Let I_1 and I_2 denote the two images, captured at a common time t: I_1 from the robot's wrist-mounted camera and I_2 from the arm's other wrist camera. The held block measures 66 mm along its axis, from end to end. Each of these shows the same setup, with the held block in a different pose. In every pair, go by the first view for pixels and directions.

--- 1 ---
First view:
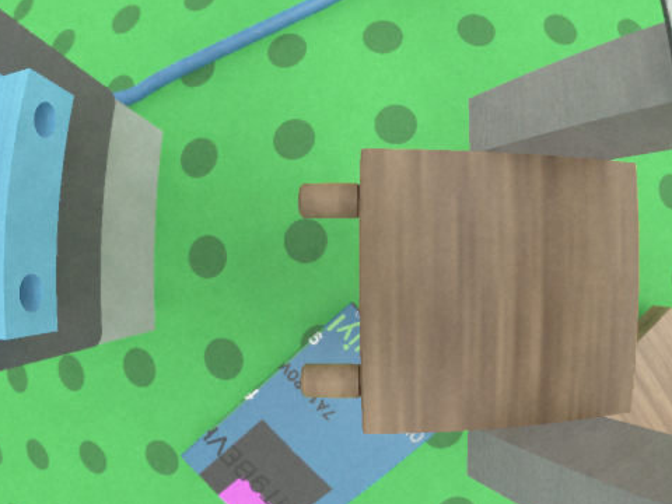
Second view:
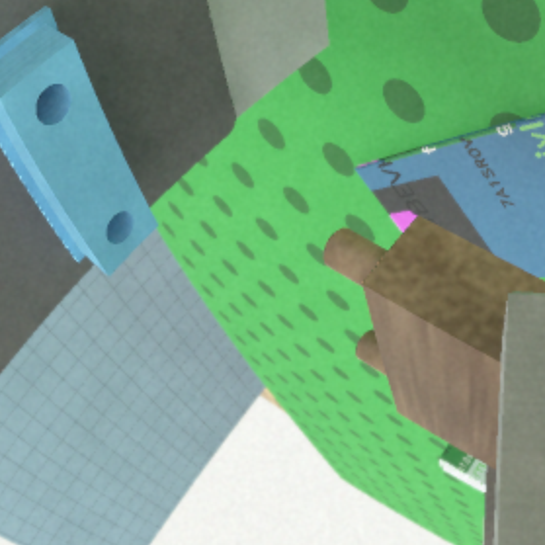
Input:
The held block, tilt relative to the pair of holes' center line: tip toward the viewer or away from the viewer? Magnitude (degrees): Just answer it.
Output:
0°
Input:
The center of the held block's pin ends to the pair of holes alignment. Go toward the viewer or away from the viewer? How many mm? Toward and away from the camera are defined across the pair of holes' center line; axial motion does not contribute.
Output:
13.0 mm toward
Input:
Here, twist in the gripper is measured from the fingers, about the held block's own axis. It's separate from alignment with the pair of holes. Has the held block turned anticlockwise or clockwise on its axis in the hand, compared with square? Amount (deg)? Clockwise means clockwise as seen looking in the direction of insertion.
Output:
0°
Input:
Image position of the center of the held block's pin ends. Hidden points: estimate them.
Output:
(300, 291)
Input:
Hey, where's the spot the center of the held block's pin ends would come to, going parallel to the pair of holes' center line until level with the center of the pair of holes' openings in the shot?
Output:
(72, 287)
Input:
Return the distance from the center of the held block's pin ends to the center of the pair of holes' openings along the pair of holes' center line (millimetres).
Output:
53.4

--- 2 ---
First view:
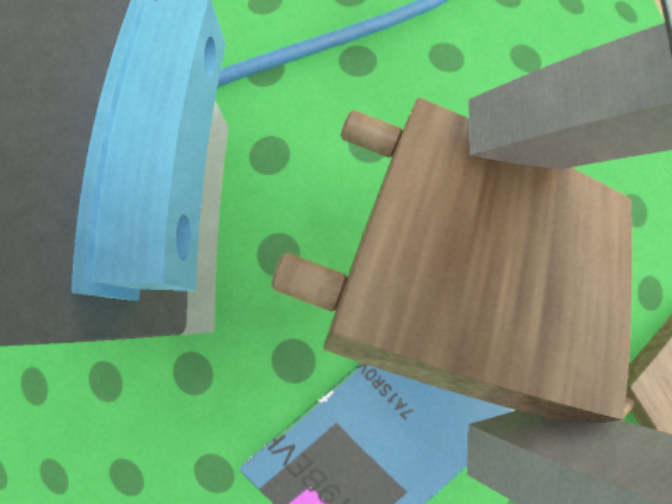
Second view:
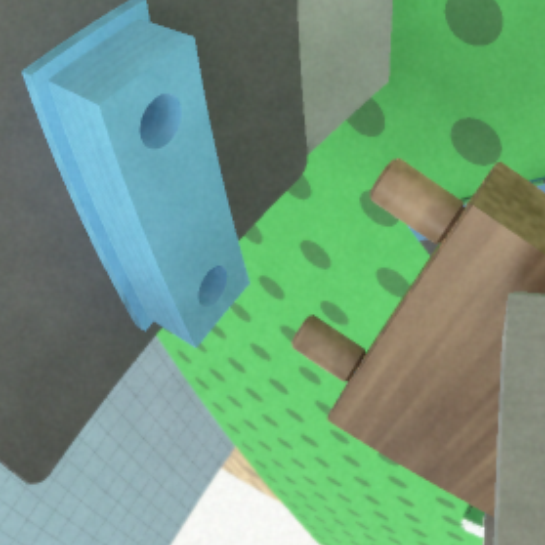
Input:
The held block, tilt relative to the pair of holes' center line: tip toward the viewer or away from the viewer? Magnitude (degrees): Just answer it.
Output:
5° away
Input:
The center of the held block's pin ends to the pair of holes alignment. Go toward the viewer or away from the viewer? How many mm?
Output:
5.4 mm toward
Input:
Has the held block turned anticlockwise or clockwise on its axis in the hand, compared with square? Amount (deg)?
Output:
25° clockwise
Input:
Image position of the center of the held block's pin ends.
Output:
(313, 188)
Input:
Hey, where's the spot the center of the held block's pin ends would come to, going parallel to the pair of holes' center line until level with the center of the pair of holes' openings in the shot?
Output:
(202, 187)
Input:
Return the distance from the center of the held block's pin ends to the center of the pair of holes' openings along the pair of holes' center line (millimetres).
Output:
21.0

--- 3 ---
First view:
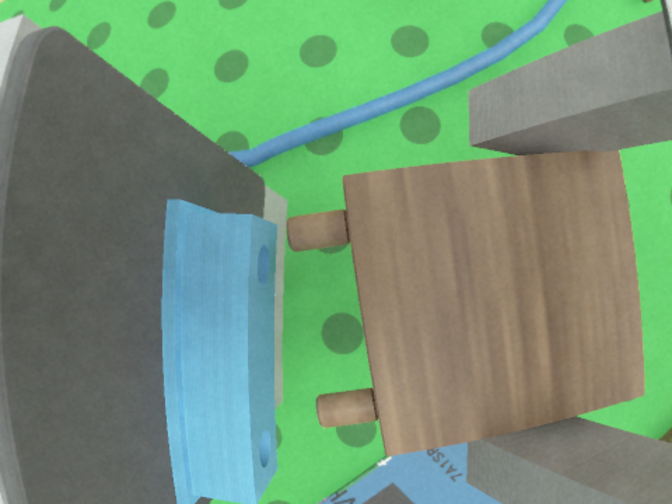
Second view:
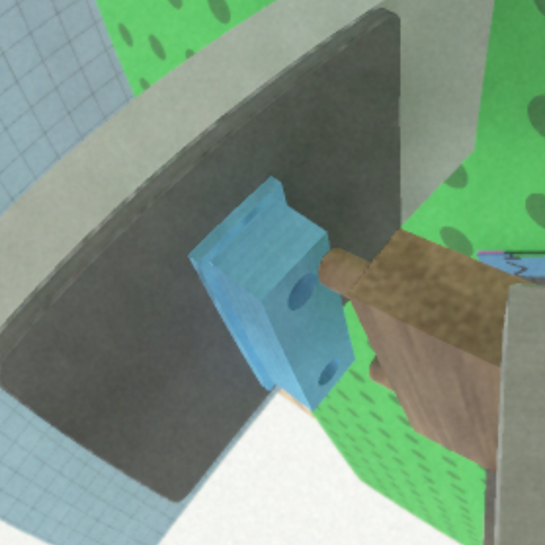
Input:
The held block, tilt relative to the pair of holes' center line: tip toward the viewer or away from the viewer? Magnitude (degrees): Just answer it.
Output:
1° toward
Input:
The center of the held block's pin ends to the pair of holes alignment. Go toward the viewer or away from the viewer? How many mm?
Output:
3.8 mm toward
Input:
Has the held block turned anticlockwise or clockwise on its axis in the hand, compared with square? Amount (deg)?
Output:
0°
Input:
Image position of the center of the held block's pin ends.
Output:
(302, 325)
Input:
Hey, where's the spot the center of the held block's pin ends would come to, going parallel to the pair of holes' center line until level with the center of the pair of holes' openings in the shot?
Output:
(269, 323)
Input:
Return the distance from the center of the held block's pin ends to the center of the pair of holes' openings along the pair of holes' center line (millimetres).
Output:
6.4

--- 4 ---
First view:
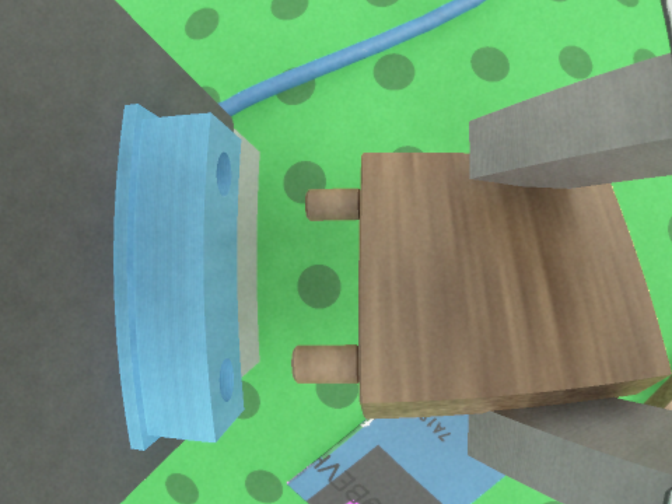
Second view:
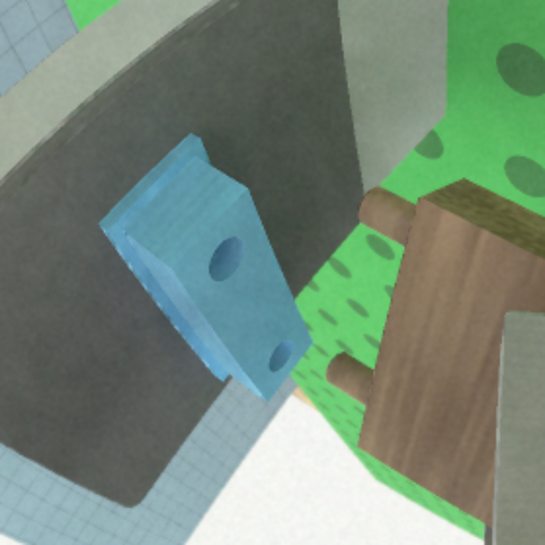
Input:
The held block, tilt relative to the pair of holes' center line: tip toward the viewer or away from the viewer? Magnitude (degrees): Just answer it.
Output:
0°
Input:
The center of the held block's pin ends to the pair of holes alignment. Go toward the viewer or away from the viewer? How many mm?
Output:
12.6 mm toward
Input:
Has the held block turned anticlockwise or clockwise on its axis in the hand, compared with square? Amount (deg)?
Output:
31° clockwise
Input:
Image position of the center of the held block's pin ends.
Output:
(300, 277)
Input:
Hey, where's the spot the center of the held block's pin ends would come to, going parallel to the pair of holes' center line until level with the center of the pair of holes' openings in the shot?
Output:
(244, 276)
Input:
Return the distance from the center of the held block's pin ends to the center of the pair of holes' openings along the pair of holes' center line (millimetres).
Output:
11.0

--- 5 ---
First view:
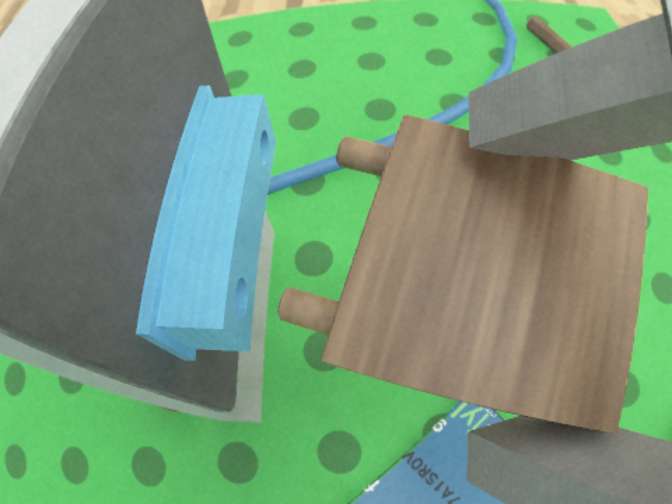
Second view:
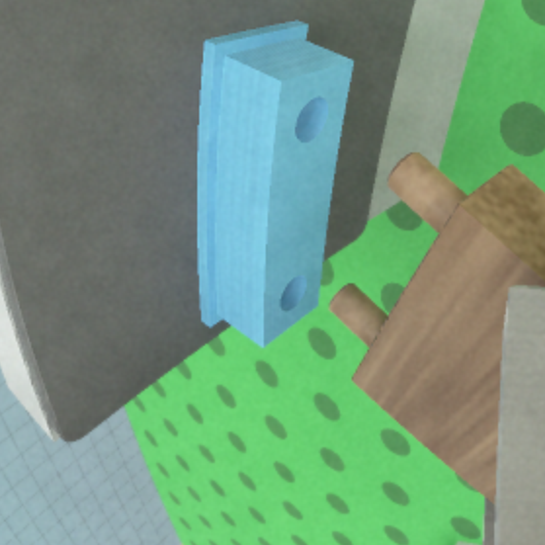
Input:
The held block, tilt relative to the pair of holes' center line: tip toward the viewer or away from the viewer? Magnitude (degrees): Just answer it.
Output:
9° away
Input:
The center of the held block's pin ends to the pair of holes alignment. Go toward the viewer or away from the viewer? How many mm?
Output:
2.5 mm toward
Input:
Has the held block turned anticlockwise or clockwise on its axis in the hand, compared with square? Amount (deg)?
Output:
18° clockwise
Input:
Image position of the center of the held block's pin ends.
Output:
(312, 222)
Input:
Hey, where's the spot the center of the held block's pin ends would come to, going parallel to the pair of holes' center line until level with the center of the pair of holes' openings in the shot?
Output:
(255, 222)
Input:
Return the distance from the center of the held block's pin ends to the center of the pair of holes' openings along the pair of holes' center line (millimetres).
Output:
11.8
